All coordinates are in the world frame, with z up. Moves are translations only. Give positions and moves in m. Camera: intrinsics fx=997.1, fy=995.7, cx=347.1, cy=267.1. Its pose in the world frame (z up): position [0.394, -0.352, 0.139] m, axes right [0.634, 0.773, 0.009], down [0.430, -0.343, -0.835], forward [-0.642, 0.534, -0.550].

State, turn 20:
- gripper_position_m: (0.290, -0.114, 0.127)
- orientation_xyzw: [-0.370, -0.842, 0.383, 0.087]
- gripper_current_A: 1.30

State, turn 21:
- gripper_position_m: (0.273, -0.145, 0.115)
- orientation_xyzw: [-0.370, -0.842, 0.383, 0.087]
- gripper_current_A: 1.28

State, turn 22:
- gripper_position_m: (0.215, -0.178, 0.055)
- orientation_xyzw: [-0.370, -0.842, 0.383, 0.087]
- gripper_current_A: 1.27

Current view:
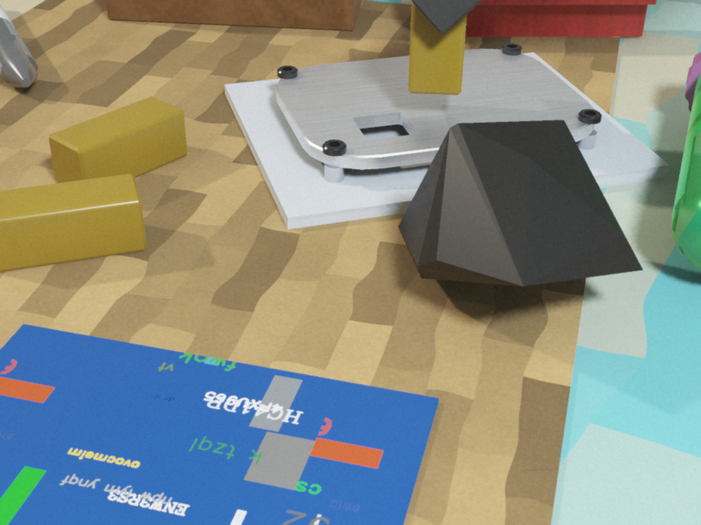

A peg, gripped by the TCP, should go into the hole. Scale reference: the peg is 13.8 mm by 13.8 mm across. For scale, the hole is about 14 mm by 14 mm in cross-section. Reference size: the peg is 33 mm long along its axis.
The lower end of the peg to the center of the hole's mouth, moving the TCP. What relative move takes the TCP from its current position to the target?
(-0.002, -0.016, -0.007)

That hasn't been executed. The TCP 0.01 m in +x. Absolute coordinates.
(0.225, -0.178, 0.055)

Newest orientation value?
[-0.370, -0.842, 0.383, 0.087]
